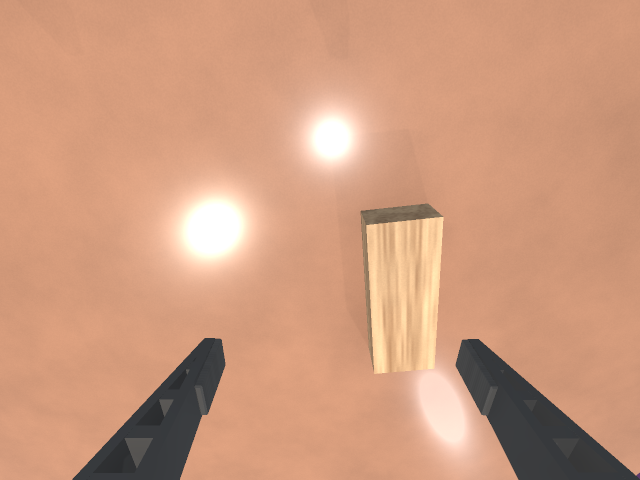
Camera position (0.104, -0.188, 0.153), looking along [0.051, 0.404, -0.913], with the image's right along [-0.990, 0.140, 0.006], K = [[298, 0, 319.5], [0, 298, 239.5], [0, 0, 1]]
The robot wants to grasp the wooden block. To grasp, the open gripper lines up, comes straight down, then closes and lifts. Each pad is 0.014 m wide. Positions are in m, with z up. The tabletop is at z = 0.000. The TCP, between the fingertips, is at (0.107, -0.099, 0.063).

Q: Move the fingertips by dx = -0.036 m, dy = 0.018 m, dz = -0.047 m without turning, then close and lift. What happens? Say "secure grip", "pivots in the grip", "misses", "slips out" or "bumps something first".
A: secure grip
